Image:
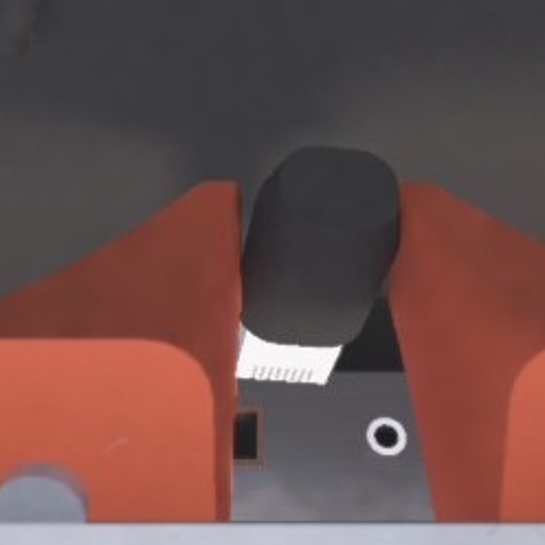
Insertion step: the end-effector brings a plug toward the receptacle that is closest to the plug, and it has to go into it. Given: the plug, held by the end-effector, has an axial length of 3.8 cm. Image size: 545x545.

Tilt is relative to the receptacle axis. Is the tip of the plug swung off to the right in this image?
No.
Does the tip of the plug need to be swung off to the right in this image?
Yes.
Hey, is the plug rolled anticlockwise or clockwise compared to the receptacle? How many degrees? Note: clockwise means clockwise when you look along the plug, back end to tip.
Clockwise, 1 degree
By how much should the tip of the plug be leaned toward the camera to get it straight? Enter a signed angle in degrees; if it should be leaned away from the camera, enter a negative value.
3°
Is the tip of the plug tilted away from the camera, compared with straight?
Yes
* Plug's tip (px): (279, 356)
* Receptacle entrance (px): (215, 434)
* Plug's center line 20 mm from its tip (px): (307, 279)
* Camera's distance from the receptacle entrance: 14.9 cm
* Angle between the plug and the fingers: 57 degrees
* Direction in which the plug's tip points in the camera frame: [-0.15, 0.63, 0.76]
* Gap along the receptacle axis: 24.3 mm
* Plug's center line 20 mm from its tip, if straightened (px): (293, 268)
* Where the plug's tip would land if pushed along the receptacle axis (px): (266, 439)
